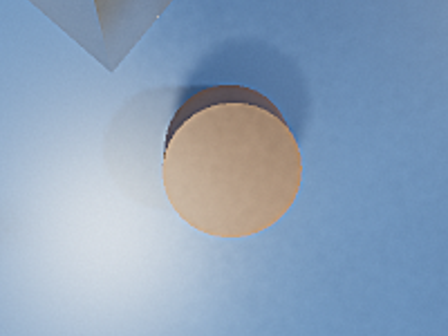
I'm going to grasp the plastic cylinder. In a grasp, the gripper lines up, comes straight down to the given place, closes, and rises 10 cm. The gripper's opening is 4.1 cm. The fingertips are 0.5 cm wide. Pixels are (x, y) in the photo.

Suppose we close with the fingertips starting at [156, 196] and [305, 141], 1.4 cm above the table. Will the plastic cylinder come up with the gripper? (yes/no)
yes
